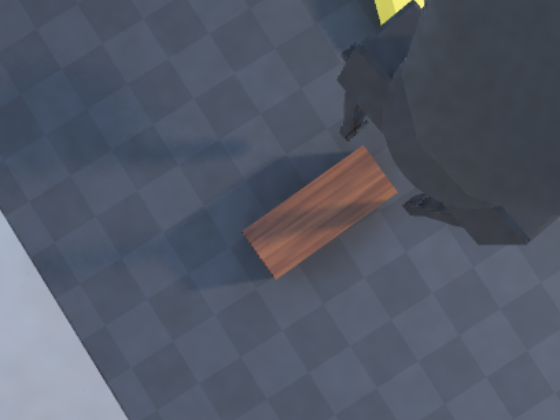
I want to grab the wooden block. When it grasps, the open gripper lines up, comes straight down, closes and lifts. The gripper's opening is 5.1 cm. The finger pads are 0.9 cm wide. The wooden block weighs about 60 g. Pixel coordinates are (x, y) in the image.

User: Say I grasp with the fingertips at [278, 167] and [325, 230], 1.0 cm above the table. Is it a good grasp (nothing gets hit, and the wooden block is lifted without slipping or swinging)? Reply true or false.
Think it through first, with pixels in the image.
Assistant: Way in: a finger hits the wooden block at [336, 228].
Answer: false
